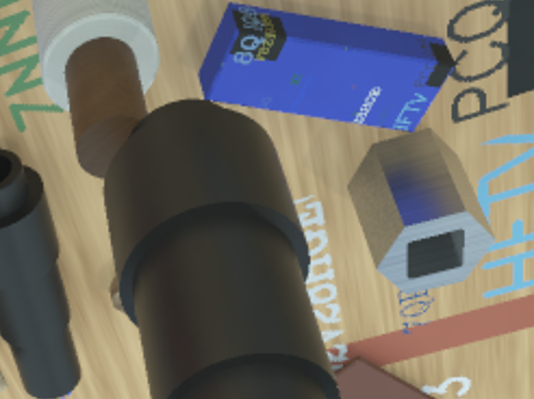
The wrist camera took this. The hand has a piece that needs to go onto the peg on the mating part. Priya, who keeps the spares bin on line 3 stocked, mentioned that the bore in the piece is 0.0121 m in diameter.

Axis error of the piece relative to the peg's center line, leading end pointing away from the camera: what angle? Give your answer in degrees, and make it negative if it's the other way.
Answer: +3.4
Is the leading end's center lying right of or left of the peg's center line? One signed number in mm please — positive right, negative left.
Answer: +9.3
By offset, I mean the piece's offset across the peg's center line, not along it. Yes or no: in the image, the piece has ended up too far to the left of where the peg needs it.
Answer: No
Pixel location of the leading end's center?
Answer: (181, 149)
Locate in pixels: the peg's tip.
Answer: (114, 148)
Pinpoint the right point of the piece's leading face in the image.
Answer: (240, 133)
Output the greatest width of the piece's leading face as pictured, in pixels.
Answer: 121 px
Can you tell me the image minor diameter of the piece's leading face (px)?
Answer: 94 px
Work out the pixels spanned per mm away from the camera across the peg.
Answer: 5.5
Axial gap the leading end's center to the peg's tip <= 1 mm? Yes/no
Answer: Yes
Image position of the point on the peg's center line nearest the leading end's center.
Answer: (115, 151)
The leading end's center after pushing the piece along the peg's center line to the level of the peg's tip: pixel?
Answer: (181, 146)
